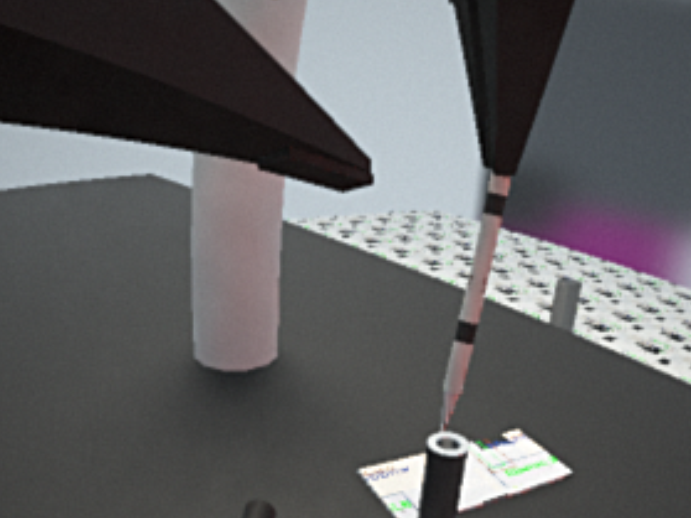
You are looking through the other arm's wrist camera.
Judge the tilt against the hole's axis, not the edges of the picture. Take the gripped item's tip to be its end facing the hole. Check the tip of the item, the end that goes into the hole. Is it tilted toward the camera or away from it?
Toward the camera

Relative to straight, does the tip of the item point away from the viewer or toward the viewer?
toward

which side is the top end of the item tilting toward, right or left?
right

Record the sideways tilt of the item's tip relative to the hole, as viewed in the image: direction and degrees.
Left, 5°

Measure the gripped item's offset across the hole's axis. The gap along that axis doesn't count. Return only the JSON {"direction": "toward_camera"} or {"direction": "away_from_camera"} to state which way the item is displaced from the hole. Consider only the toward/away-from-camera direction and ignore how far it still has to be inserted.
{"direction": "toward_camera"}

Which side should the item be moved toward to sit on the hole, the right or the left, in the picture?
right
